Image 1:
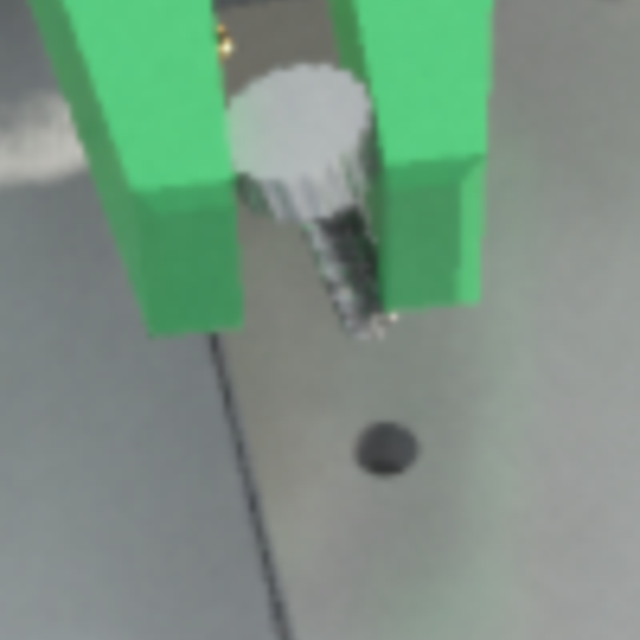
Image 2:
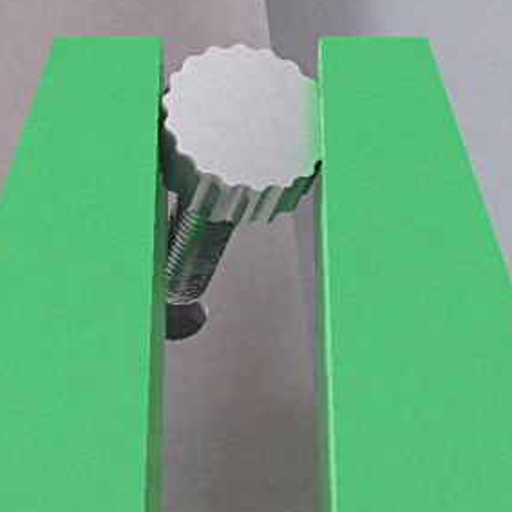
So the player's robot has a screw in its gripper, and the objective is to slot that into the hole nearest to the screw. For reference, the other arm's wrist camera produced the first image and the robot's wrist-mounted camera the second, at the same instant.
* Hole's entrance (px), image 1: [385, 448]
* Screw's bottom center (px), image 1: [369, 315]
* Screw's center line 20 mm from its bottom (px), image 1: [306, 155]
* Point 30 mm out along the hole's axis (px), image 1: [384, 212]
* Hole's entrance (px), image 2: [174, 311]
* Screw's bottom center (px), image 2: [177, 278]
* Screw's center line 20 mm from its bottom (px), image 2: [235, 145]
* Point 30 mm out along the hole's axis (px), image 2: [161, 113]
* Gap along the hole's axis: 13.0 mm
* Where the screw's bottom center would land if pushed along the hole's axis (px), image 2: [181, 353]
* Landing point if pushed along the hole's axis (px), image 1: [370, 411]
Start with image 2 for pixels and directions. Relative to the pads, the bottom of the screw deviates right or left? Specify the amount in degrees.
Left, 13.6°
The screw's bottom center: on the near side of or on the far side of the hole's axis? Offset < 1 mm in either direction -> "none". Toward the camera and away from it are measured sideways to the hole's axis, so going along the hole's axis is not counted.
Near side
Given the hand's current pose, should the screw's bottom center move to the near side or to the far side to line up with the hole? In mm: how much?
Far side, 4.2 mm
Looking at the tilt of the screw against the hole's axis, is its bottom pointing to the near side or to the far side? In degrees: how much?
Far side, 1.9°
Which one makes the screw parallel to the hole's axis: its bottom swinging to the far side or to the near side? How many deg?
Near side, 1.9°
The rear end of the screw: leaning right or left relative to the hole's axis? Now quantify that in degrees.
Right, 13.4°
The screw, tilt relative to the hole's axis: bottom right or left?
Left
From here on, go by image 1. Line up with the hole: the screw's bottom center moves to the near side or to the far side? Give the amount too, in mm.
Near side, 4.1 mm
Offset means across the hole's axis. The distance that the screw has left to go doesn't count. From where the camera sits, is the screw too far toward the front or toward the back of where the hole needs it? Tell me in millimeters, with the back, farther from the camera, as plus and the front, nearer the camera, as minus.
+4.1 mm
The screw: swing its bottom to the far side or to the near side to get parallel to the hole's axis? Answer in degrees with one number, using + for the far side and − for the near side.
-0.9
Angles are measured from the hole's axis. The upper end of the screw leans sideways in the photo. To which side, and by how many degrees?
Left, 13.5°
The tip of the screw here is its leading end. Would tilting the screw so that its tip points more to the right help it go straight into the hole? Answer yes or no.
no
